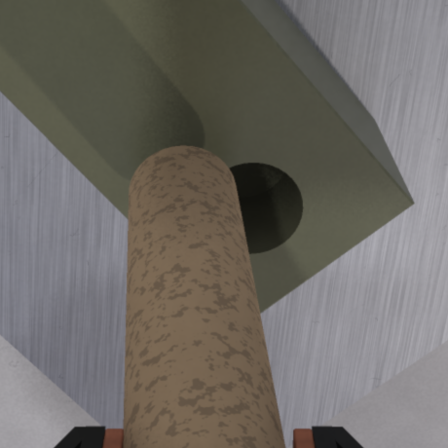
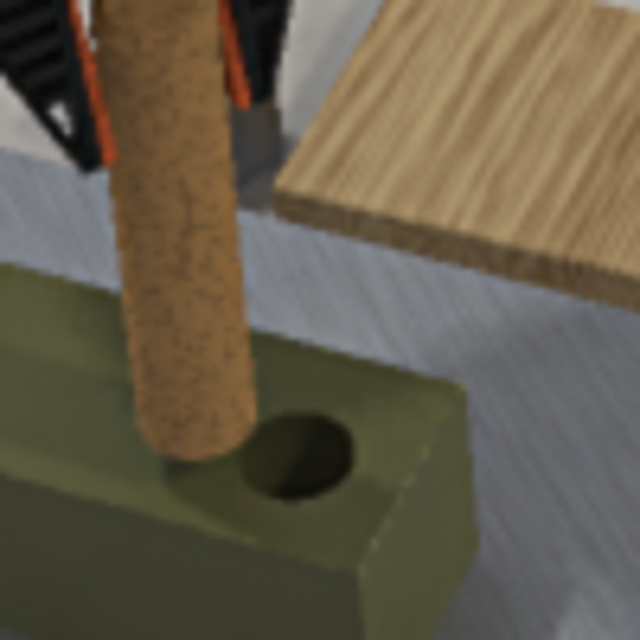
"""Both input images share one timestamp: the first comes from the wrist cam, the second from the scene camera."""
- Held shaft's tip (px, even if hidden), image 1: (182, 188)
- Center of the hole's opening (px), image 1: (251, 209)
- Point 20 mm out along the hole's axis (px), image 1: (261, 271)
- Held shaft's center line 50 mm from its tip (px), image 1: (198, 386)
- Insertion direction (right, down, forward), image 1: [-0.04, -0.39, 0.92]
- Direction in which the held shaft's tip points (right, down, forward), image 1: [-0.06, -0.39, 0.92]
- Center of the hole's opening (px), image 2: (296, 456)
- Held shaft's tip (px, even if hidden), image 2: (198, 425)
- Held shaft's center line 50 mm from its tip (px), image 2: (170, 174)
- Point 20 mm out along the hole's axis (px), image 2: (285, 361)
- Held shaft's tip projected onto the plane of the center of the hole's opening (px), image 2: (202, 455)
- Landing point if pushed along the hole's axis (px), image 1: (181, 171)
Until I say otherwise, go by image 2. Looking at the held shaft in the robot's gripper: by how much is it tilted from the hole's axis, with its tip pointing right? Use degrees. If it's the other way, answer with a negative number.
-1
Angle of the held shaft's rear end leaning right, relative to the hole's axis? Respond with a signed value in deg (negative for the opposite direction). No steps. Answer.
1
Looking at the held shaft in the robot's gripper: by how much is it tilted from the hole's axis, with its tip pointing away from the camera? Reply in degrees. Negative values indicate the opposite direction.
0
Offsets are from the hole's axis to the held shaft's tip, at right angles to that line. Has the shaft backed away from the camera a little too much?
Yes
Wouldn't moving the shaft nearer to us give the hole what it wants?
Yes
